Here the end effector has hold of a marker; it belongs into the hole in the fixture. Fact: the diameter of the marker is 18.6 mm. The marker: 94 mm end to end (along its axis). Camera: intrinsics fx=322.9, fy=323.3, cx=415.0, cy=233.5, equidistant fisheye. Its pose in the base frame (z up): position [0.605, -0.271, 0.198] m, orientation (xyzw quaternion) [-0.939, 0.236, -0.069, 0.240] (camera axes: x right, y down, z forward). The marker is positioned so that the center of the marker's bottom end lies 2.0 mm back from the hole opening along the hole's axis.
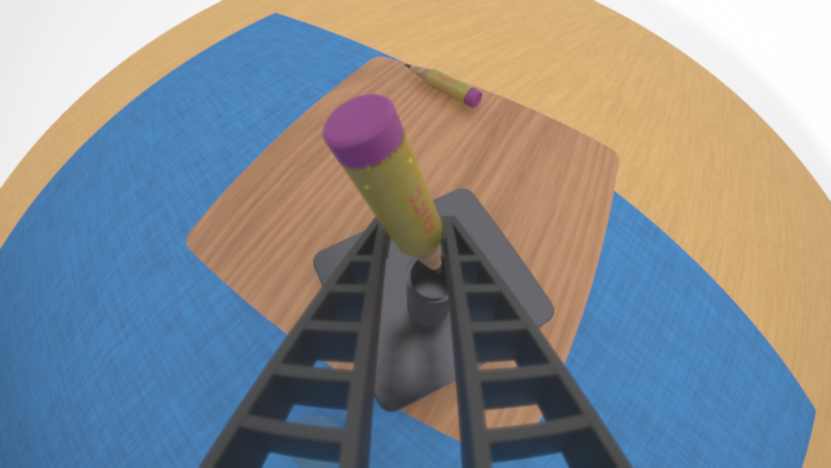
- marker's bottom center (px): (438, 271)
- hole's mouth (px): (434, 275)
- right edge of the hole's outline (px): (457, 279)
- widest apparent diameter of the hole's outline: 47 px
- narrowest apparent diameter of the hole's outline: 44 px
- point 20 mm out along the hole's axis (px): (437, 257)
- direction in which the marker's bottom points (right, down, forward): [0.27, 0.48, 0.84]
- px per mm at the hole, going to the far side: 2.0
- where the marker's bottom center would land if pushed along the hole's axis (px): (438, 273)
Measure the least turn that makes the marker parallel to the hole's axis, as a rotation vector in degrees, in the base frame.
[9, 14, 0]
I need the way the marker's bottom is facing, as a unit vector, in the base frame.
[0.24, -0.15, -0.96]
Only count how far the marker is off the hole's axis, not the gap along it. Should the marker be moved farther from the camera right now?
No
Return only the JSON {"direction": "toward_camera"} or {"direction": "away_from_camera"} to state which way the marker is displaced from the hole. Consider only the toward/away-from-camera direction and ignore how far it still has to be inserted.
{"direction": "away_from_camera"}
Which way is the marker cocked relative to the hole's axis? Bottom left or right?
right
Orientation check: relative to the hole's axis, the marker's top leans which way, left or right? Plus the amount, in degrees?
left, 16°
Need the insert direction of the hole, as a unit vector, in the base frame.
[0.00, 0.00, -1.00]
